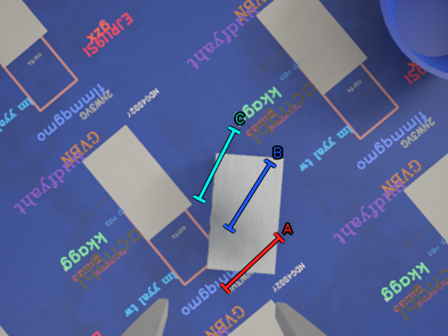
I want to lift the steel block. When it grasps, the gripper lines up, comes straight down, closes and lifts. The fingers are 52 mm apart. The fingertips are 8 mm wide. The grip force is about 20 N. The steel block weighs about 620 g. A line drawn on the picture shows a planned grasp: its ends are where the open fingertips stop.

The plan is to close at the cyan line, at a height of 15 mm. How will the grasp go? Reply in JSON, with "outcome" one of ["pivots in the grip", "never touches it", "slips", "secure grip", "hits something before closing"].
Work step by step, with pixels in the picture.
Open fingertips: (199, 199) and (234, 130)
Way in: clear.
The fingers overlap it by 10 mm from their tips.
They meet a corner or a slope.
That's too steep for friction to hold.
Answer: {"outcome": "slips"}
